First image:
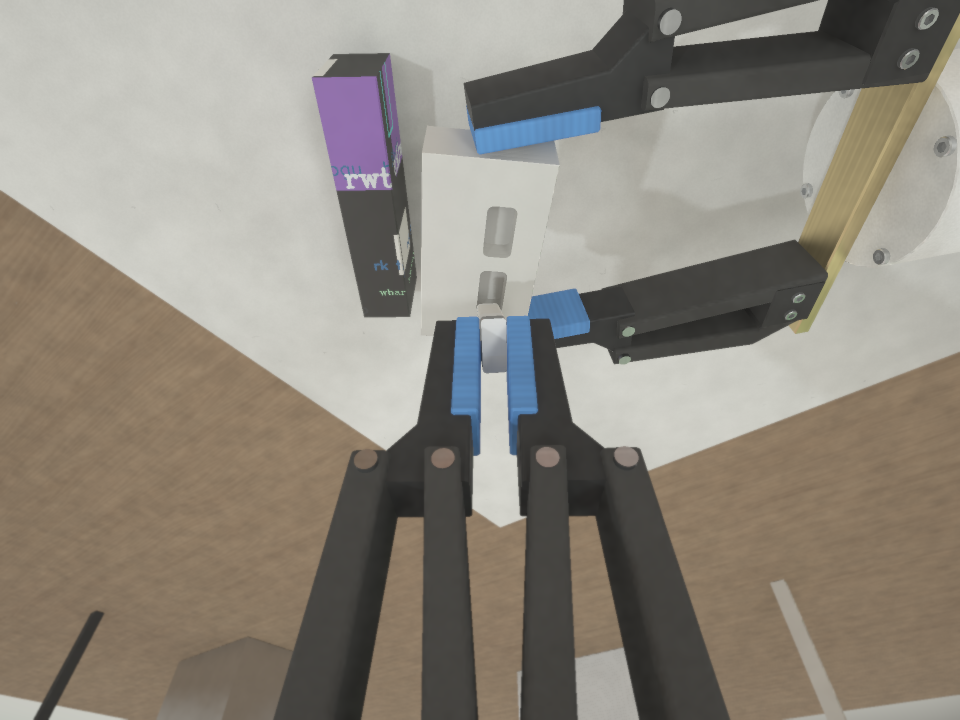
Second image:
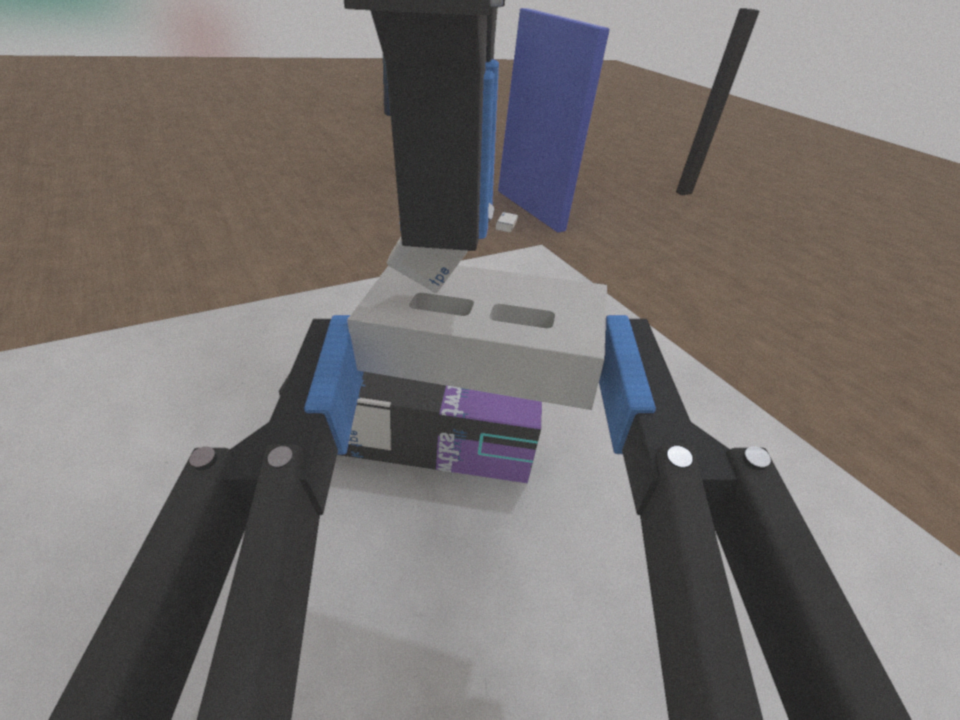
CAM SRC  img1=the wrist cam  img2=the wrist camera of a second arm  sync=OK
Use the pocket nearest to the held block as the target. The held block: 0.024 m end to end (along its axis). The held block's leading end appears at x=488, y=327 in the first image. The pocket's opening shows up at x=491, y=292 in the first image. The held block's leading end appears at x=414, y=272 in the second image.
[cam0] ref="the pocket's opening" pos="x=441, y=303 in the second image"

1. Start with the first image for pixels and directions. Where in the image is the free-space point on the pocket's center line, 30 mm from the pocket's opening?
x=492, y=365
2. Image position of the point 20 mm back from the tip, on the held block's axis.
x=493, y=342
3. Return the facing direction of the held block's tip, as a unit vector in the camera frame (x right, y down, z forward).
[-0.04, -0.26, 0.96]
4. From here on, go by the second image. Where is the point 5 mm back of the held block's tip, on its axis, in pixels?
x=424, y=258
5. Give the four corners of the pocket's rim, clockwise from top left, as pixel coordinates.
x=416, y=291, x=475, y=300, x=468, y=316, x=406, y=307
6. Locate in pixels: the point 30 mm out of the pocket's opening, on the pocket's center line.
x=439, y=185
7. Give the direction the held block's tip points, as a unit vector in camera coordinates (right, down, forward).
[-0.54, 0.58, 0.61]
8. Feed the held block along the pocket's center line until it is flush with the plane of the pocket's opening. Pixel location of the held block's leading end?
x=416, y=299
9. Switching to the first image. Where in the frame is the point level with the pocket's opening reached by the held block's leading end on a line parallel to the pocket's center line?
x=488, y=309
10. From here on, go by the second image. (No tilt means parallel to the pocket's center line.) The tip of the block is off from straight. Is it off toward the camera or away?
away
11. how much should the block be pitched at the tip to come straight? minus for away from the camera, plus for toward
+11°
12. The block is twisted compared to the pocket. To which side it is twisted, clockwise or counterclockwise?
Counterclockwise
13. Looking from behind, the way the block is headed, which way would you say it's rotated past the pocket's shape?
Counterclockwise.
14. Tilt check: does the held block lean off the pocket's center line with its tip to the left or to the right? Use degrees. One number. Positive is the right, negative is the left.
-30
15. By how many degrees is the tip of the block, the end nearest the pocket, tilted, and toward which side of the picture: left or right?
30° to the left
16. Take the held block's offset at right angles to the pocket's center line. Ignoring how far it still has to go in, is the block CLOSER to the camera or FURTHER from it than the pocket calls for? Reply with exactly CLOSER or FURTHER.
FURTHER
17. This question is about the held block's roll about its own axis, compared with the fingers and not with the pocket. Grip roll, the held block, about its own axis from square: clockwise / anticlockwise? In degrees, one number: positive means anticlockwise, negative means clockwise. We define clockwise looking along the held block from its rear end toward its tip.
+1
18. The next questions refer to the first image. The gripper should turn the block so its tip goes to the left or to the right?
So the tip goes to the right.
